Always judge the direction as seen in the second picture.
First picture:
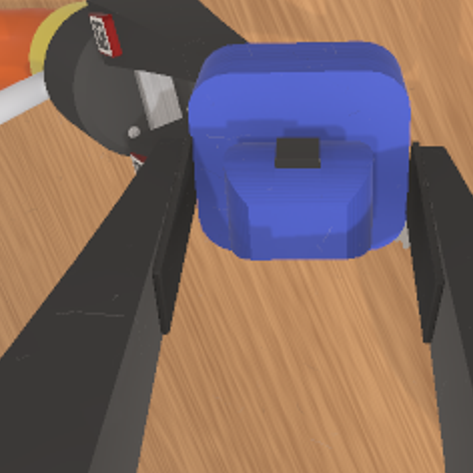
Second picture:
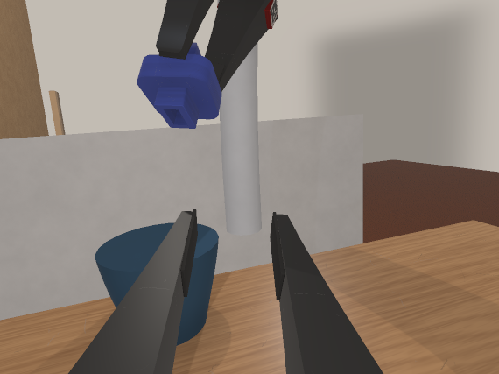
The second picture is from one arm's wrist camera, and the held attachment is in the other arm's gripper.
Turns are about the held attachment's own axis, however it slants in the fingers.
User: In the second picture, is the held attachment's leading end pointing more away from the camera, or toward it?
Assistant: Toward

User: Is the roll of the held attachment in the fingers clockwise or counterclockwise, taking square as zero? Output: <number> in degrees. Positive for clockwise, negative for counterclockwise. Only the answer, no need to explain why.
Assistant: 3

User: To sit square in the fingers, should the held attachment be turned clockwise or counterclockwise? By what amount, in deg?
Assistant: 3 degrees counterclockwise
